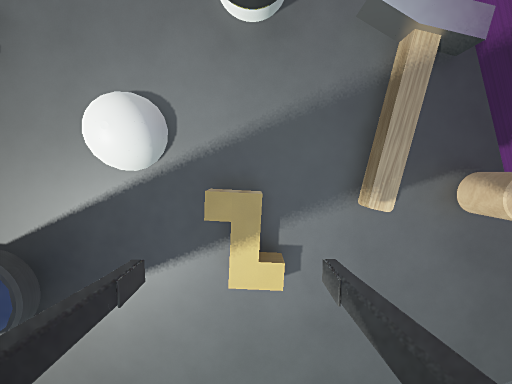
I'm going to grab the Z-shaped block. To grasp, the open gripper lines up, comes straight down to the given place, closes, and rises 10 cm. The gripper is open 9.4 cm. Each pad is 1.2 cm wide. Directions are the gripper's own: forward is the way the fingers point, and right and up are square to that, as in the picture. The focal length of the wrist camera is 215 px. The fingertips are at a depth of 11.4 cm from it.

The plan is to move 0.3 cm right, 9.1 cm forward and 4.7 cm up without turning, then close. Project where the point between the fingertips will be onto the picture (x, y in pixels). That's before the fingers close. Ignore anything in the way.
[245, 177]

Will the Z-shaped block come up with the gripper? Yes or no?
No
